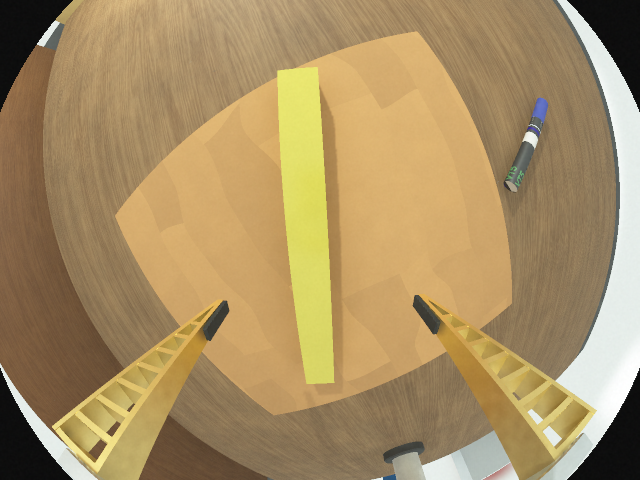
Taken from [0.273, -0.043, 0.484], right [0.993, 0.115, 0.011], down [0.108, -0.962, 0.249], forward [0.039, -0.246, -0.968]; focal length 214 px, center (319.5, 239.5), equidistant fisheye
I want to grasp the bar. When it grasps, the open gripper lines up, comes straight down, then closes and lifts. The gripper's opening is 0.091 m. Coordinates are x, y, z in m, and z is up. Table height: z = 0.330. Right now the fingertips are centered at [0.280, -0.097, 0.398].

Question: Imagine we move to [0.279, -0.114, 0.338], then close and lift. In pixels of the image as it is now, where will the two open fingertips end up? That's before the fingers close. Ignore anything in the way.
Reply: [256, 284] and [375, 281]

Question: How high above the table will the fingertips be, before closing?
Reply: 0.008 m

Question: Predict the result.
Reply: It's held firmly, and lifts cleanly.

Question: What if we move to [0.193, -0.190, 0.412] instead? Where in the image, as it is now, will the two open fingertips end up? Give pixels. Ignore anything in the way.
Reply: [143, 383] and [242, 411]

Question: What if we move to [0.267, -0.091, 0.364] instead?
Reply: [228, 265] and [373, 262]
